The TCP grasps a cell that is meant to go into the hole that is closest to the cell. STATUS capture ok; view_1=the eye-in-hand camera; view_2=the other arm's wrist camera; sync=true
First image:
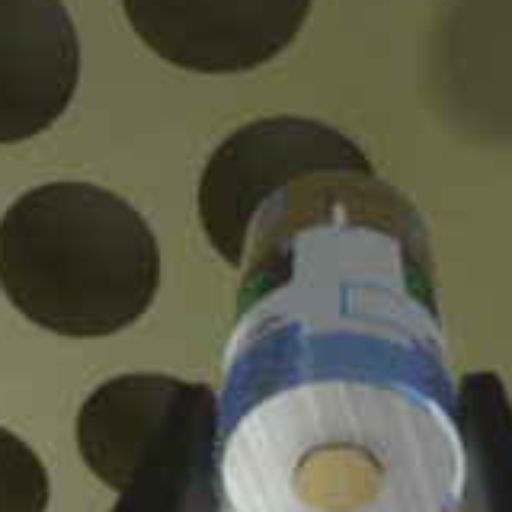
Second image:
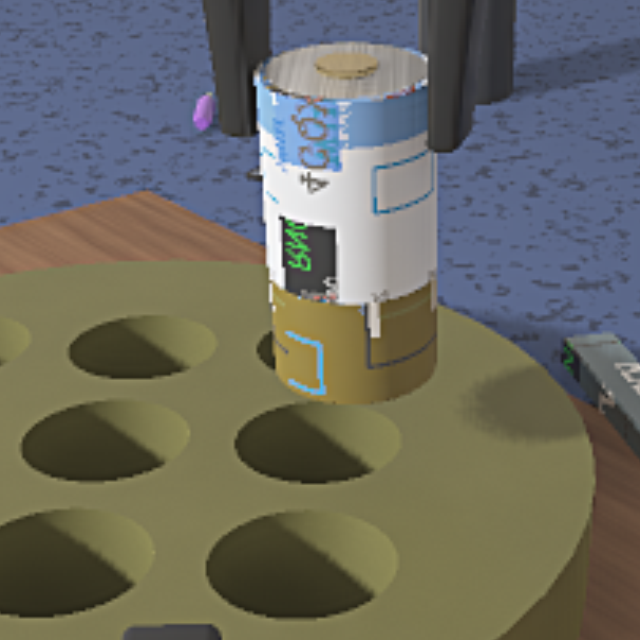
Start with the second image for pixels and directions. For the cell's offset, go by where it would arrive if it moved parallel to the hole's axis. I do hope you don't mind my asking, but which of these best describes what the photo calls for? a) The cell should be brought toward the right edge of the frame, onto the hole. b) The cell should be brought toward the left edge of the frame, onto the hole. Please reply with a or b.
b

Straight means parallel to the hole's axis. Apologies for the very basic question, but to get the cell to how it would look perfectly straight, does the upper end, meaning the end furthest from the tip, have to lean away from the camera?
Yes

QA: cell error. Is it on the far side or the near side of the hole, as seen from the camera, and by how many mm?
Near side, 4.8 mm
